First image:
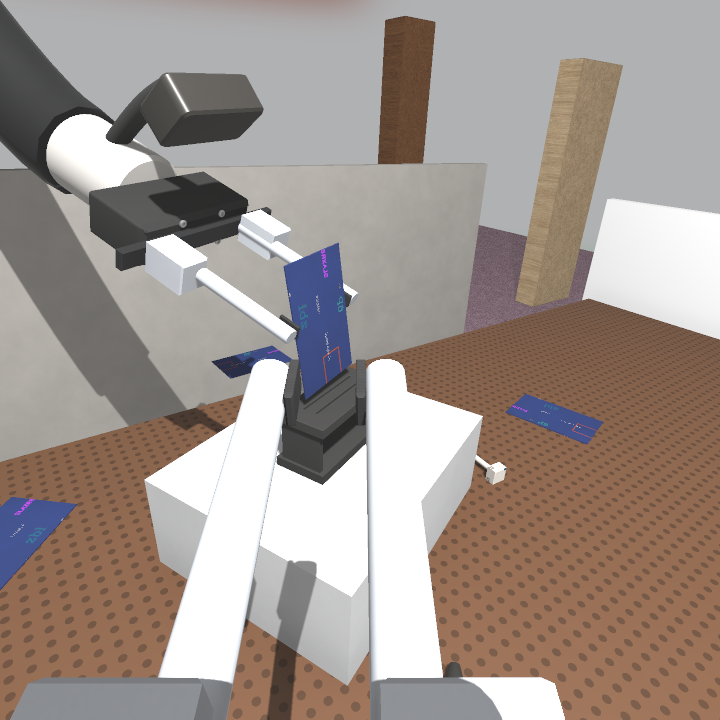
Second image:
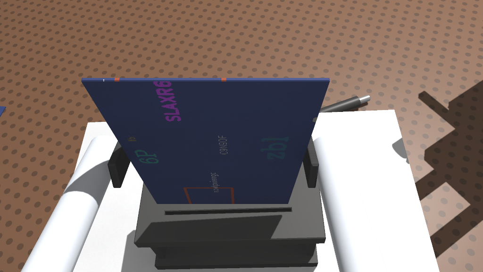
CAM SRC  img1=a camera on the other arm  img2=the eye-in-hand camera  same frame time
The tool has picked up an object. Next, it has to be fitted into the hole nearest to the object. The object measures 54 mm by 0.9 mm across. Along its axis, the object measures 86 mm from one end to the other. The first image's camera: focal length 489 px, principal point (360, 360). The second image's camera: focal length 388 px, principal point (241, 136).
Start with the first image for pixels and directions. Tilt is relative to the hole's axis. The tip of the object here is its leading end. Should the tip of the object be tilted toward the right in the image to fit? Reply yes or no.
no
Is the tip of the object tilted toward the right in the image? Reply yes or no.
yes
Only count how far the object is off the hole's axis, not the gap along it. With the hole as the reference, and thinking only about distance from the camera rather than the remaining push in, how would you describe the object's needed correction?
Closer to the camera
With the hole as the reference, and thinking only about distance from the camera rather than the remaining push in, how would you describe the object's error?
Further from the camera than the target
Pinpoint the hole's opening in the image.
(328, 391)
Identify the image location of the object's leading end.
(330, 380)
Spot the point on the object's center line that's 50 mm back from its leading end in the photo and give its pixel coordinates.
(320, 310)
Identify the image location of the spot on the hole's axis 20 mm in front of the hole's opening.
(328, 364)
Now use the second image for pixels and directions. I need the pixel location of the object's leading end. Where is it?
(222, 203)
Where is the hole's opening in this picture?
(227, 211)
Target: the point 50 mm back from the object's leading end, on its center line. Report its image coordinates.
(215, 150)
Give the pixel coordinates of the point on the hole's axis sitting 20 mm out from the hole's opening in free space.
(222, 190)
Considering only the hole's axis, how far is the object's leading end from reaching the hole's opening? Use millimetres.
7.8 mm
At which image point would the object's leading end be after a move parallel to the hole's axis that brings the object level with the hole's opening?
(224, 210)
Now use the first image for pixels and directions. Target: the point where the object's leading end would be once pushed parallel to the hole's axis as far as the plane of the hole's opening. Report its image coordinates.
(329, 390)
